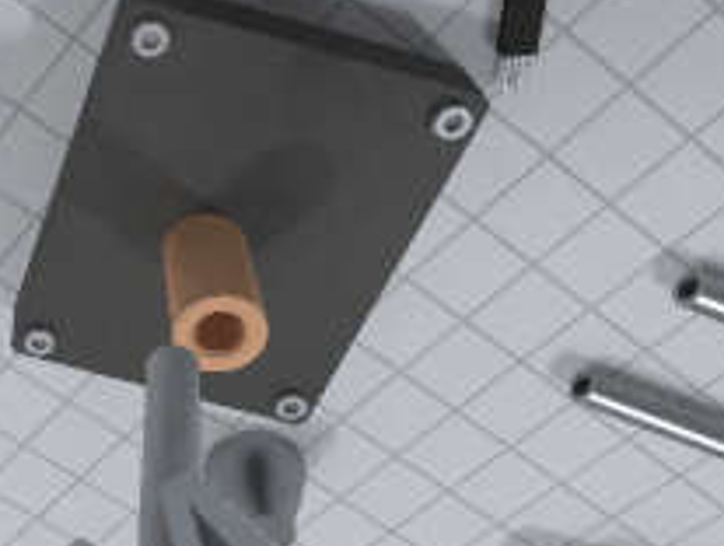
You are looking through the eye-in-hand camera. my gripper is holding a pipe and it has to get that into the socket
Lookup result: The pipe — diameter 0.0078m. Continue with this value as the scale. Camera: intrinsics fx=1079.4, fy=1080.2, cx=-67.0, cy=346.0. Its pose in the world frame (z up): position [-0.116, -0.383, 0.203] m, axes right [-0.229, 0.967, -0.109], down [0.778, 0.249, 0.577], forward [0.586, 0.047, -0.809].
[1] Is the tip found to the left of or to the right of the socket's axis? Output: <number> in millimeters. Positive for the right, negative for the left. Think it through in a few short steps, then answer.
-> Tip at (173,364), socket at (220,334)
Gap along the axis ≈ 24.1 mm
Pushed straight in, it lands at (163,280)
Its miss has a component of 47.9 px to the left
Scale that way ≈ 5.98 px/mm
Offset = 47.9 / 5.98 = 8.0 mm
Answer: -8.0
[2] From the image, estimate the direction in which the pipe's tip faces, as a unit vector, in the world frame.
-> [-0.10, 0.05, -0.99]
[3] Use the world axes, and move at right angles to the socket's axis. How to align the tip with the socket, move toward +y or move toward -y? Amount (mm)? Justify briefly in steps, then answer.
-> Move to the right ≈ 8.0 mm, along [-0.47, 0.88, 0.00]
Move away from the viewer ≈ 12.8 mm, along [0.88, 0.47, 0.00]
y: 8.0 × 0.88 + 12.8 × 0.47 = 13.1 mm
Answer: +y, 13.1 mm
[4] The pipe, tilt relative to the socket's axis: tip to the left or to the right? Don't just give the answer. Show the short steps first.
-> Tip at (173,364)
30 mm back along its center line: (169,513)
If it were straight, that would be at (189,502)
The difference has a component of 22.0 px to the left
At about 7.85 px/mm, that's 22.0 / 7.85 = 2.8 mm
Its tail end leans asin(2.8 / 30) = 5° that way, so its tip points to the right
Answer: right
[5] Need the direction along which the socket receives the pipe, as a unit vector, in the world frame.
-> [0.00, 0.00, -1.00]
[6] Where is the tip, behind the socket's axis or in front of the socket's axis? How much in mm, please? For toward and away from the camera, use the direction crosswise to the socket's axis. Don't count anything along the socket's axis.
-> in front, 12.8 mm
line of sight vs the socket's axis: 35°
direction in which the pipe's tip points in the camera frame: [0.18, -0.63, 0.75]
